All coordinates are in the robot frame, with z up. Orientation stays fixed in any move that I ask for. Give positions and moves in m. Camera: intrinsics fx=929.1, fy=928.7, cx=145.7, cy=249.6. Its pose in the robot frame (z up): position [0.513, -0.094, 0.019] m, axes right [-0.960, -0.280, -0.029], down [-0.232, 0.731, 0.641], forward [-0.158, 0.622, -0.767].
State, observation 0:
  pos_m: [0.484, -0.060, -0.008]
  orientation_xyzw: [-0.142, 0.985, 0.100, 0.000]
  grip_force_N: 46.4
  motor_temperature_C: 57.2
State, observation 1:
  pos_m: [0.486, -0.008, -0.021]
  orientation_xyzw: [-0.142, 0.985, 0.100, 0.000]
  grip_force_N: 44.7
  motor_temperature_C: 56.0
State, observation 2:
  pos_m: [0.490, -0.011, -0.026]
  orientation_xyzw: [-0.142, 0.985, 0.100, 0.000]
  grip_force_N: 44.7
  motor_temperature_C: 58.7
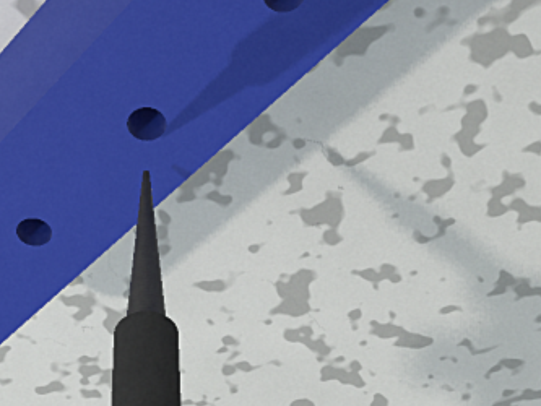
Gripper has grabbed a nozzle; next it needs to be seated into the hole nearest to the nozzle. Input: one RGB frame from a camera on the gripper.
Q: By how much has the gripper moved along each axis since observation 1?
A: [0.004, -0.003, -0.005]

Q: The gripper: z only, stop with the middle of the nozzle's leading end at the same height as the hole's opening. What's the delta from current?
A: [0.000, 0.000, -0.007]

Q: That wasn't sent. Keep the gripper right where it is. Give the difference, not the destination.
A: [0.000, 0.000, 0.000]

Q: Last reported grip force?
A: 44.7 N
